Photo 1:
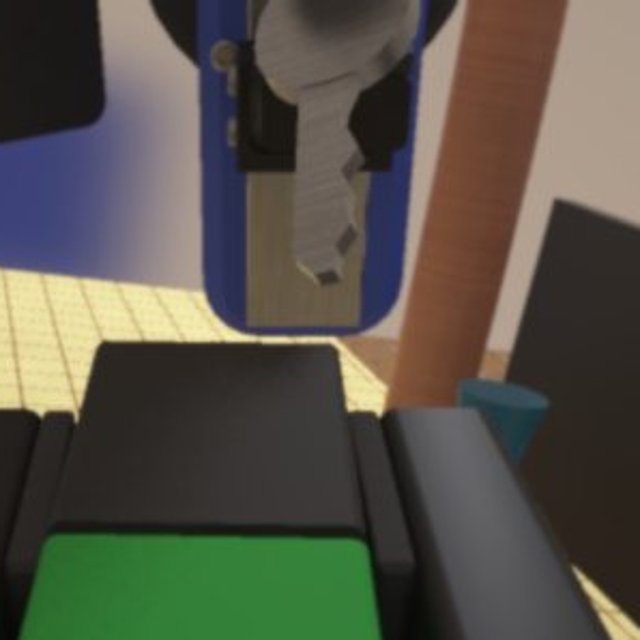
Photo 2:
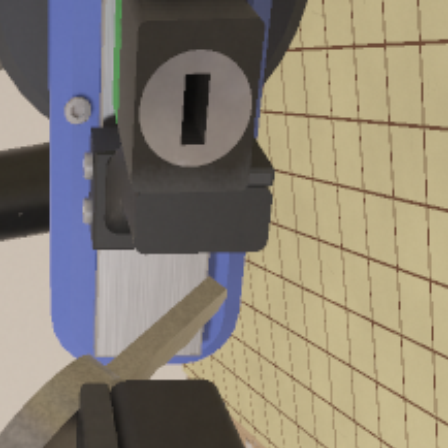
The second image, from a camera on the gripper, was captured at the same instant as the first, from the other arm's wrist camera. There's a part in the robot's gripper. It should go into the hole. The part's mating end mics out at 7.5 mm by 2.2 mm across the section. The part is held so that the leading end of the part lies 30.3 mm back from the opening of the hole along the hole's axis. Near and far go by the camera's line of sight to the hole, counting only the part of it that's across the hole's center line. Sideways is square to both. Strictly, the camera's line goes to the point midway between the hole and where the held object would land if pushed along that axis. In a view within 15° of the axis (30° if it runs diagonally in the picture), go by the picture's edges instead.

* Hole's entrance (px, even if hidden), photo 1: (216,422)
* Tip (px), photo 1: (327,278)
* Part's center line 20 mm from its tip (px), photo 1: (332,128)
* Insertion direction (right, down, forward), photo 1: [-0.03, 0.59, -0.80]
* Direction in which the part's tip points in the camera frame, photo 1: [-0.06, 0.93, -0.36]
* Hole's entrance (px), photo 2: (195,109)
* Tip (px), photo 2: (213,298)
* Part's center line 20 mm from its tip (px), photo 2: (120,382)
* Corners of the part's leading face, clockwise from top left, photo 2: (209,283), (227,296), (216,312), (199,299)
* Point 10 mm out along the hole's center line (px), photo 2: (205,133)
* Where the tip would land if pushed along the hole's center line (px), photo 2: (181,199)
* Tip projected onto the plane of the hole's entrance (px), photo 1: (346,414)
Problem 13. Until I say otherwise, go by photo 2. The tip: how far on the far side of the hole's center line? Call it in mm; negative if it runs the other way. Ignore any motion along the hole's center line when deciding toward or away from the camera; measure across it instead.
9.6
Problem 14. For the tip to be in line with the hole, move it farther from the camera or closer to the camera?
Closer
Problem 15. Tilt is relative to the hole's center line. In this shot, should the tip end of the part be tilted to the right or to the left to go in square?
It should be tilted to the left.
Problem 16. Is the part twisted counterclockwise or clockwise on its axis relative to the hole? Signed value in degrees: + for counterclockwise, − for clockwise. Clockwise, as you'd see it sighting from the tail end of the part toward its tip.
-25
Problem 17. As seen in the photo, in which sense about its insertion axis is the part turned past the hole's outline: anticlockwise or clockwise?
clockwise
